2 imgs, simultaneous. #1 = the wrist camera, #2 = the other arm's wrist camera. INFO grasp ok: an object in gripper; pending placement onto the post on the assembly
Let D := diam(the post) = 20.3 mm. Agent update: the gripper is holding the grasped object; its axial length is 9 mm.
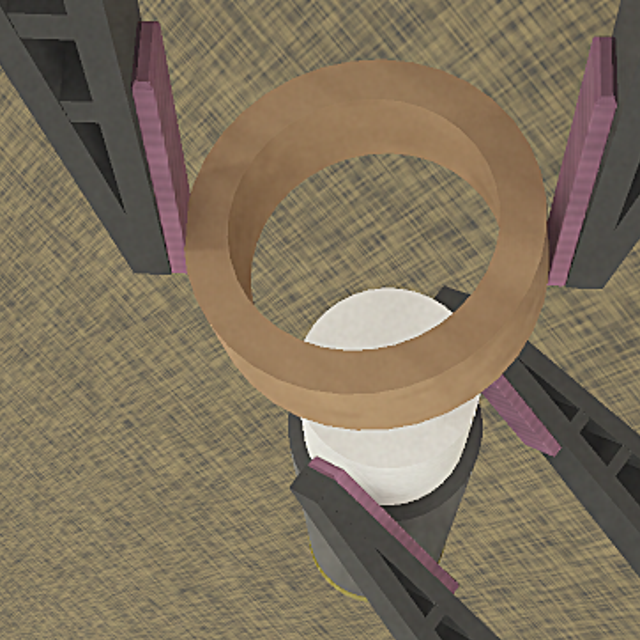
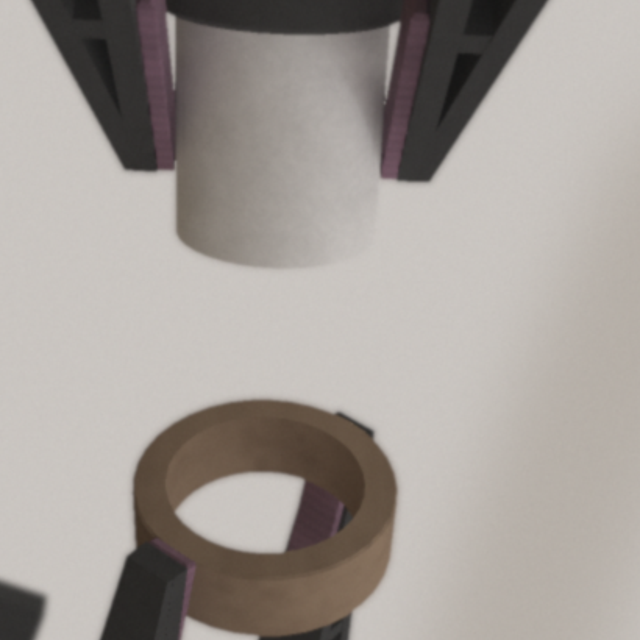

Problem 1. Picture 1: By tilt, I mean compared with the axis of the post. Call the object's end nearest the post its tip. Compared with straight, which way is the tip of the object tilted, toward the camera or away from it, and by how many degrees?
Toward the camera, 5.7°

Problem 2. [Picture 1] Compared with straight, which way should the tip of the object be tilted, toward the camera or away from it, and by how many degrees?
Away from the camera, 5.7°

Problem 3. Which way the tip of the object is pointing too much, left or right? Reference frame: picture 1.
It points too much to the right.

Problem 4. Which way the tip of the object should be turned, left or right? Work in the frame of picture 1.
It should be turned to the left.

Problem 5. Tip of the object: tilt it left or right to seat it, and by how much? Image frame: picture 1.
Left by 8.6°

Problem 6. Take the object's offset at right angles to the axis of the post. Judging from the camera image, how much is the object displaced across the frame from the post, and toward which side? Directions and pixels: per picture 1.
1.7 mm toward the left

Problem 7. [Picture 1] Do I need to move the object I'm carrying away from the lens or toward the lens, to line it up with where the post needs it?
I need to move it toward the lens.
